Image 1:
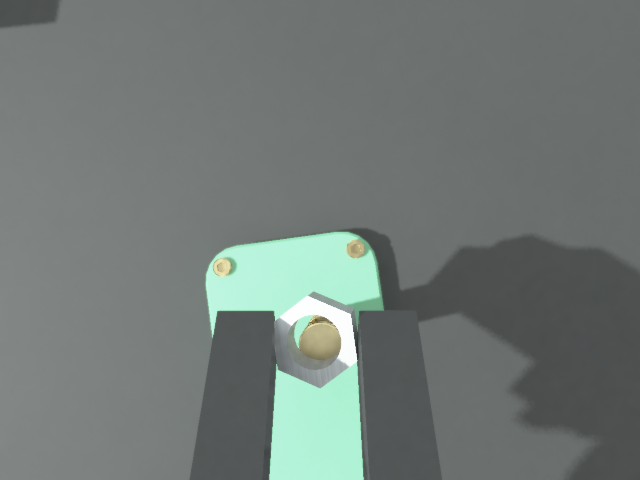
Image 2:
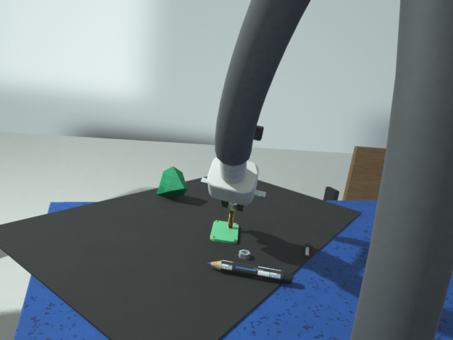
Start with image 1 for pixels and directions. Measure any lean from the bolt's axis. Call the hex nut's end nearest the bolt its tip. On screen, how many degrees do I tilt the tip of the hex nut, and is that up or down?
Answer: 4°, down

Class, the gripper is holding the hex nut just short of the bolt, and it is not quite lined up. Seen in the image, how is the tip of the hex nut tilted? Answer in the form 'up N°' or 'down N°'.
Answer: up 4°

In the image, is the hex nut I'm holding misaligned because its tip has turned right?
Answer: Yes

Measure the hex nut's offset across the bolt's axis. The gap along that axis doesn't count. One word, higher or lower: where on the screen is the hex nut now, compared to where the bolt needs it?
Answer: higher

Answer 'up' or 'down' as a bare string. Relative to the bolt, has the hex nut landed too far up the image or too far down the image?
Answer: up

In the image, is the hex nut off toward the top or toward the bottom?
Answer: Top
